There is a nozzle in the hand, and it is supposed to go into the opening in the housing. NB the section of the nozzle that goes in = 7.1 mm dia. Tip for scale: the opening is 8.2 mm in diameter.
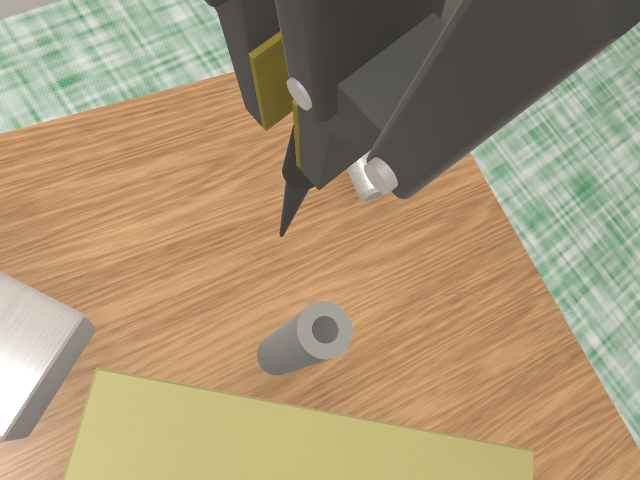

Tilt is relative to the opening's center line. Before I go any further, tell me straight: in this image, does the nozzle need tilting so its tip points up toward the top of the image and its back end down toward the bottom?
Yes
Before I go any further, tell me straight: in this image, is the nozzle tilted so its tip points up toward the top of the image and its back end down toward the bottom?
No
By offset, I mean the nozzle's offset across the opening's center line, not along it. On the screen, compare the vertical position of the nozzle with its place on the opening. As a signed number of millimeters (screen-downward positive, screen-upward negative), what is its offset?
-29 mm
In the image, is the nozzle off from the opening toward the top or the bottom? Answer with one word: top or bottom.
top
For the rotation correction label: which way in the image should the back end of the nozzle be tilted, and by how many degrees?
Right, 4.2°
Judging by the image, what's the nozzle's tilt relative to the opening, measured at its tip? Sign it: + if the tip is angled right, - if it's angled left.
4.2°
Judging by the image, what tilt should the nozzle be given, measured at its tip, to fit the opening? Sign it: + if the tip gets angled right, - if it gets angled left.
-4.2°
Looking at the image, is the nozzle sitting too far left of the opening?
Yes
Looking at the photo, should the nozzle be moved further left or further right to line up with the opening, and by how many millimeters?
Further right, 14 mm
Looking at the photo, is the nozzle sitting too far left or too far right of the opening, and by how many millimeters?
Too far left, 14 mm
